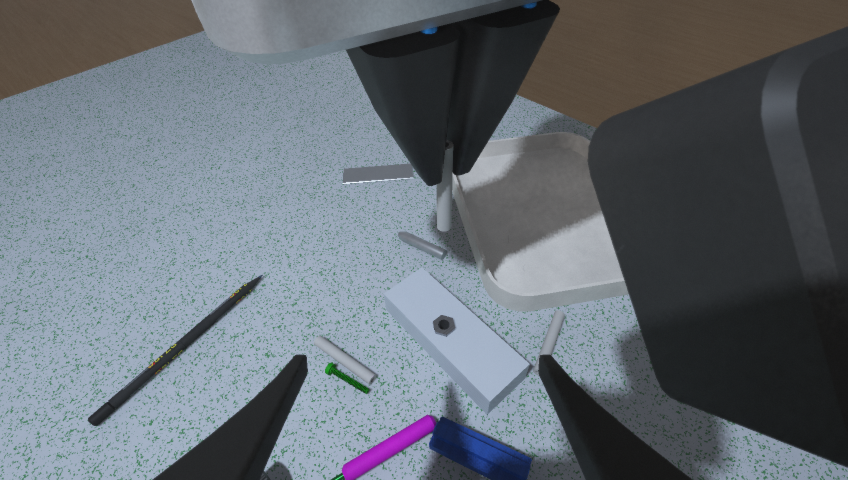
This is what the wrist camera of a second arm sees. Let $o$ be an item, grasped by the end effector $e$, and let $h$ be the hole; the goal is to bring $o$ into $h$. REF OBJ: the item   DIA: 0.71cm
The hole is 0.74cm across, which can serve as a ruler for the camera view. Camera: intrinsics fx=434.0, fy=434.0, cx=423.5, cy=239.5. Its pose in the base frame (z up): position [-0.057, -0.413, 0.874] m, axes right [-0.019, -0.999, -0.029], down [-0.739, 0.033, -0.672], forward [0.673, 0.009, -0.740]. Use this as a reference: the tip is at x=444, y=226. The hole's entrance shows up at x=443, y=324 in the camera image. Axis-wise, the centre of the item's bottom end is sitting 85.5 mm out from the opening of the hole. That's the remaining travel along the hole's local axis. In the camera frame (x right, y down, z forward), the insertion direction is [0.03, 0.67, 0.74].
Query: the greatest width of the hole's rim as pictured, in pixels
12 px

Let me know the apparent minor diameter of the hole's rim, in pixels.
10 px

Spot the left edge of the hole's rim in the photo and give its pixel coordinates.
x=438, y=324

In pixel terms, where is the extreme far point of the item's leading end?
x=444, y=221

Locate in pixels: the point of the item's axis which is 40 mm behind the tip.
x=444, y=161

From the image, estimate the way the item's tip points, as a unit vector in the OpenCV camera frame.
[0.03, 0.67, 0.74]

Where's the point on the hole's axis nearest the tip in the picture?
x=444, y=232

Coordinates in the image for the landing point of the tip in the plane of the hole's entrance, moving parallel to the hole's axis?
x=443, y=319

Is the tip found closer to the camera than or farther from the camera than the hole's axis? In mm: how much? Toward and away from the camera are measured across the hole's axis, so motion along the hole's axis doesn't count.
farther, 4.0 mm

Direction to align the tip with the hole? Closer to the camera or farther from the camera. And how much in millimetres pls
closer, 4.0 mm

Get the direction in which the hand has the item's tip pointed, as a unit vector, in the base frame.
[0.00, 0.00, -1.00]

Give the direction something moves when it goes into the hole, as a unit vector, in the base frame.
[0.00, 0.00, -1.00]

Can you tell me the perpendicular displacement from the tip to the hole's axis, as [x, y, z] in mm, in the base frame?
[-4.0, -0.2, 0.0]
